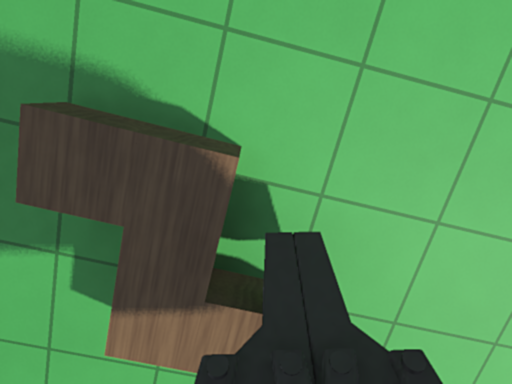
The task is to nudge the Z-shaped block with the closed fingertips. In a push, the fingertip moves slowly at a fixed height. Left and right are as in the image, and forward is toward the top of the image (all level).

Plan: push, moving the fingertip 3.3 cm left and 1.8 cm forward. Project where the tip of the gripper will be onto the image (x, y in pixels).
(187, 201)

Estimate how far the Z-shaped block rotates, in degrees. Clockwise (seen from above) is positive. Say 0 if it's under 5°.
-19
